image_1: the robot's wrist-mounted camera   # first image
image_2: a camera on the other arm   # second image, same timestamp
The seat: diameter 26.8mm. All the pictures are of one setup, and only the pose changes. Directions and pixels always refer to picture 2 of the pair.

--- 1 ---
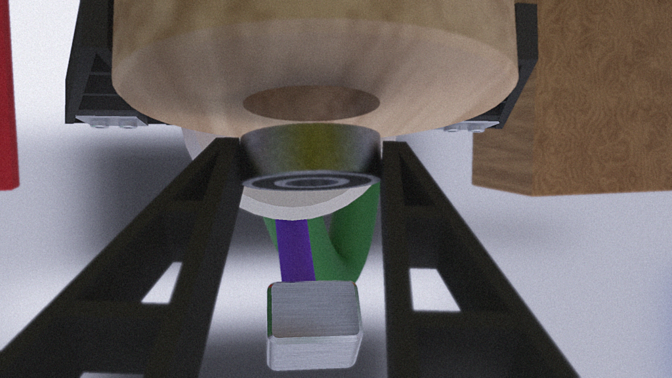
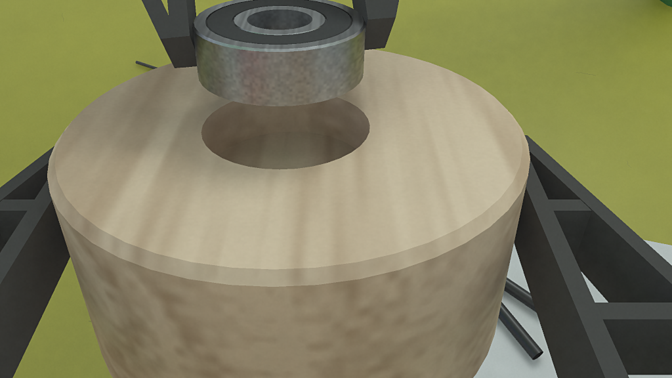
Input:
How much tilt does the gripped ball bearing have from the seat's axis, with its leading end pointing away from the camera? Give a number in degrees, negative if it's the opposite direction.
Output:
0
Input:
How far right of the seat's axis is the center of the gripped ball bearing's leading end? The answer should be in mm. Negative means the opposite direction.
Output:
-0.3
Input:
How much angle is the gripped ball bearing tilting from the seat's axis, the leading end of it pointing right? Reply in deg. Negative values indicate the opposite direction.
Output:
-1
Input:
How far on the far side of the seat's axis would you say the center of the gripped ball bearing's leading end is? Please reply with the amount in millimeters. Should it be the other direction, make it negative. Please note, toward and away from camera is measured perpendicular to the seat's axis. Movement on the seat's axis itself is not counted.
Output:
4.2
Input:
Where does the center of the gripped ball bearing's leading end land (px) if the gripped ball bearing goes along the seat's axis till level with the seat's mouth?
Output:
(283, 113)
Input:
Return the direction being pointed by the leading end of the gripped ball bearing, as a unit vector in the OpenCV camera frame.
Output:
[-0.02, 0.84, 0.55]

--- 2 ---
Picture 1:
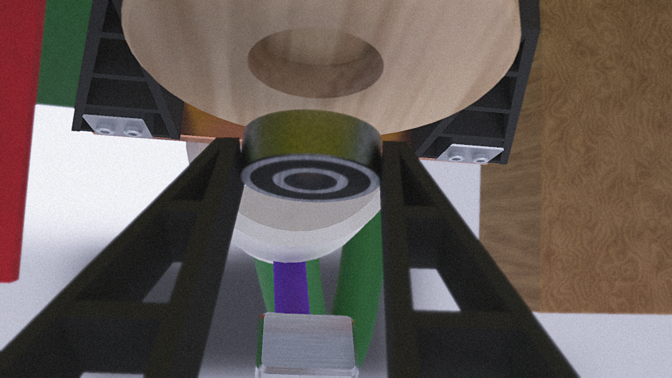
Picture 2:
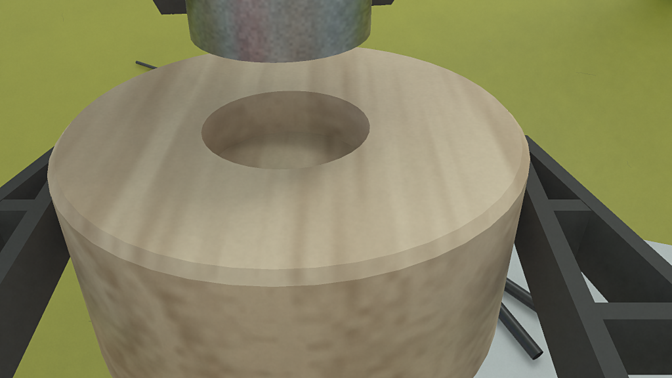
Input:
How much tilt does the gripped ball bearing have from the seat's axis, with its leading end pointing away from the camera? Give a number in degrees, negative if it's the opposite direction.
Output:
0
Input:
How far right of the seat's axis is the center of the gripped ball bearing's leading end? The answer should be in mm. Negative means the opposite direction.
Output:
0.0
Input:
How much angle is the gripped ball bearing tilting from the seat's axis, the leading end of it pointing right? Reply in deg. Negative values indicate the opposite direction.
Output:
0
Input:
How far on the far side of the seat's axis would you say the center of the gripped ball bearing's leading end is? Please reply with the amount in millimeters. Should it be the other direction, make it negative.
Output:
0.0
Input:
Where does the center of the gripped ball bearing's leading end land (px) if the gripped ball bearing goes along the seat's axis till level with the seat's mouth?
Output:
(286, 125)
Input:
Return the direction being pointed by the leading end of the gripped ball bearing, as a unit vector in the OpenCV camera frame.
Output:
[0.00, 0.83, 0.55]

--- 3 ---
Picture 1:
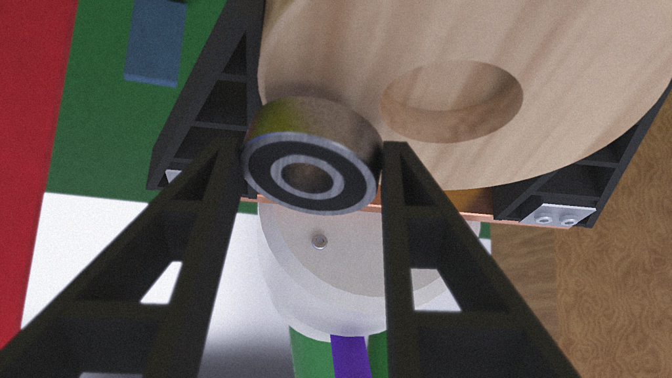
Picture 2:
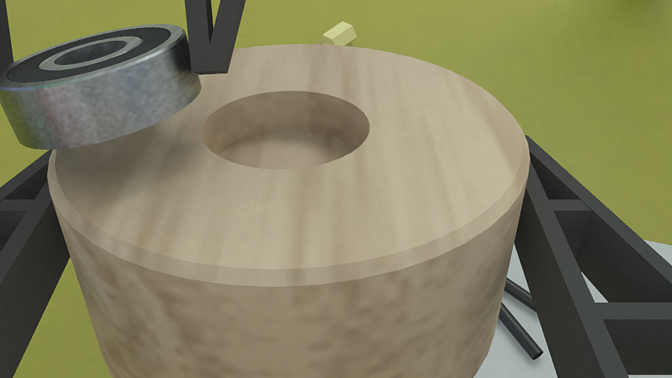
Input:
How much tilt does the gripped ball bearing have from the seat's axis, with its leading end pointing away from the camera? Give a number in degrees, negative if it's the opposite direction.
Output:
-6
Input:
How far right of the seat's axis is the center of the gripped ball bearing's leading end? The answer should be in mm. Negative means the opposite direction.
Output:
-25.2
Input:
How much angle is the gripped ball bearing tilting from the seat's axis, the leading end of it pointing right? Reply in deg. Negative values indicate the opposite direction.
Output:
9
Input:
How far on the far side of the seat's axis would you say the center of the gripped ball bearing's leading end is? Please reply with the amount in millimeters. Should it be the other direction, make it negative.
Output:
-1.1
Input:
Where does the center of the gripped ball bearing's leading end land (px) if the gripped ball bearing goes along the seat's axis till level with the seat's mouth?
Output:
(121, 147)
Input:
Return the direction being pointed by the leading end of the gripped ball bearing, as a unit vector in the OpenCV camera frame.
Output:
[0.17, 0.86, 0.48]

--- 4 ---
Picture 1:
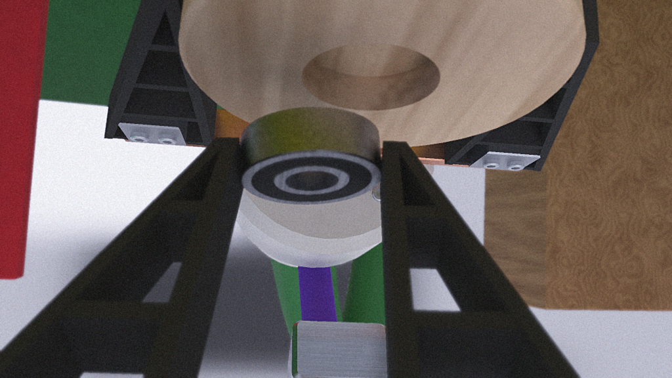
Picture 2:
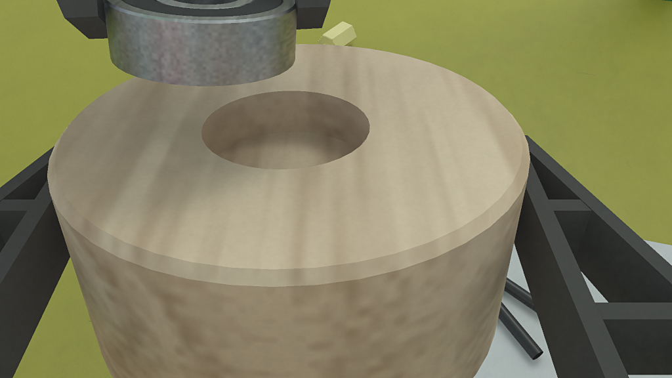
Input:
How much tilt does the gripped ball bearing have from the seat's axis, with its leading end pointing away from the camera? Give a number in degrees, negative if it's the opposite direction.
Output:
-3
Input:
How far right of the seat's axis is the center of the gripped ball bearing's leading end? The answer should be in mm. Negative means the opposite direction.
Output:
-11.2
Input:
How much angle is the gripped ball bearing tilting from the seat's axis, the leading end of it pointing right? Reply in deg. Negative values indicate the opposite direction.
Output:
-5
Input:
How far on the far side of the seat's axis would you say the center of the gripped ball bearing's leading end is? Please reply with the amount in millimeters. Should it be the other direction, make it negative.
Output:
-0.3
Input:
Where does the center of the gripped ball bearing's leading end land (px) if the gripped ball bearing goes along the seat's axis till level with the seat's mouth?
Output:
(215, 131)
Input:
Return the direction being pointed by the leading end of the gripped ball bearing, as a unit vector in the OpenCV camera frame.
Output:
[-0.07, 0.86, 0.50]

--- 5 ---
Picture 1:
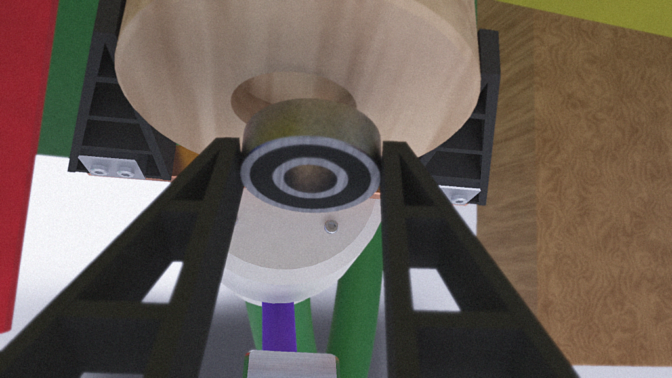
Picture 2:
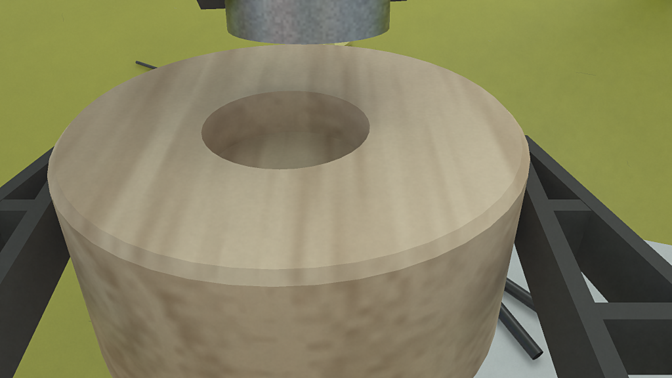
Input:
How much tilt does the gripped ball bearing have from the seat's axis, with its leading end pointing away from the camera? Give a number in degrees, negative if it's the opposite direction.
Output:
-8
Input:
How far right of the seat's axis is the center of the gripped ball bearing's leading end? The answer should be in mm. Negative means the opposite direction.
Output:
4.2
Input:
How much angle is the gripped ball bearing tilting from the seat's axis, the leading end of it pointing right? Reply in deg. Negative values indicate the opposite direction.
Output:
0
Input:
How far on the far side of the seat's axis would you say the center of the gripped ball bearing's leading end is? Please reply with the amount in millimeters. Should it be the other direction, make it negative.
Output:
9.3
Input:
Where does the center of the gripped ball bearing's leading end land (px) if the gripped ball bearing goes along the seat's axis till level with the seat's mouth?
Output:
(310, 99)
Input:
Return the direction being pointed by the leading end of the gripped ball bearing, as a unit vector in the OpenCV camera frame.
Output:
[0.01, 0.90, 0.44]
